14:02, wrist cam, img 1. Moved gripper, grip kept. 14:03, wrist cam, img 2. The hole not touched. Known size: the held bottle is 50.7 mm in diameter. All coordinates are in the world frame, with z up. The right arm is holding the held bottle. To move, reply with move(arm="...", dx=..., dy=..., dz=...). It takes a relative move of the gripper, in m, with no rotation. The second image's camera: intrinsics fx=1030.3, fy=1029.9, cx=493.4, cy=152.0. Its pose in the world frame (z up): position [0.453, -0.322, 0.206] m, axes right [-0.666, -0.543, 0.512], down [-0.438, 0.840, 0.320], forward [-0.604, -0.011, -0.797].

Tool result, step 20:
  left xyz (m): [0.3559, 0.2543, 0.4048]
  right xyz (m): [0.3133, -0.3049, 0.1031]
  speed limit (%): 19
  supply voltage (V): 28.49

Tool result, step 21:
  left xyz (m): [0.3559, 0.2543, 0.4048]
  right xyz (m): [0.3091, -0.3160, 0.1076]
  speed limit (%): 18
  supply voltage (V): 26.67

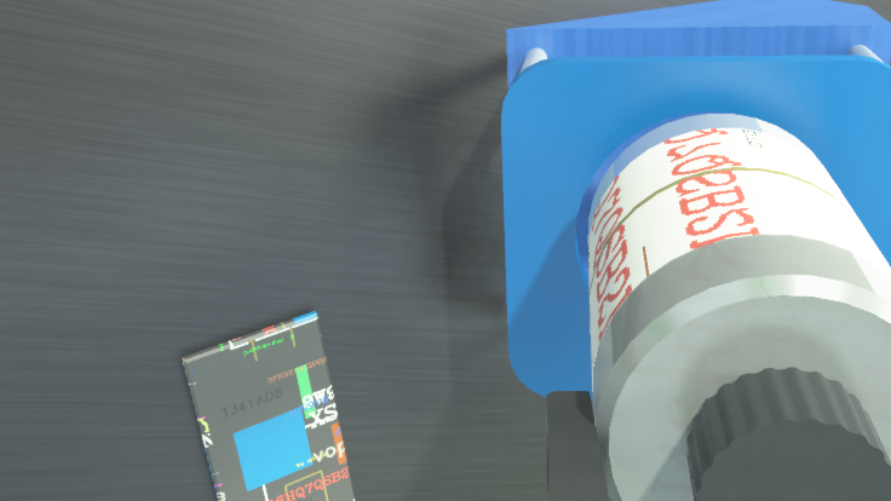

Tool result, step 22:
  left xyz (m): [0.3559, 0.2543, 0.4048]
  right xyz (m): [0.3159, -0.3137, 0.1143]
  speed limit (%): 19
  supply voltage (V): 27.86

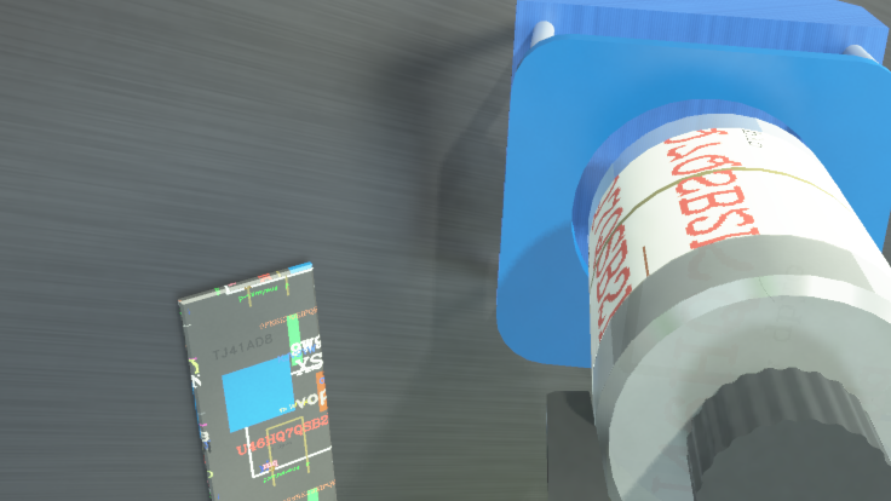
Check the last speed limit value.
19%
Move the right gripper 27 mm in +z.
move(arm="right", dx=0.0000, dy=0.0000, dz=0.0270)
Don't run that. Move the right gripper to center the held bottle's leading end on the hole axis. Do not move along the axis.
move(arm="right", dx=-0.0038, dy=0.0049, dz=0.0002)
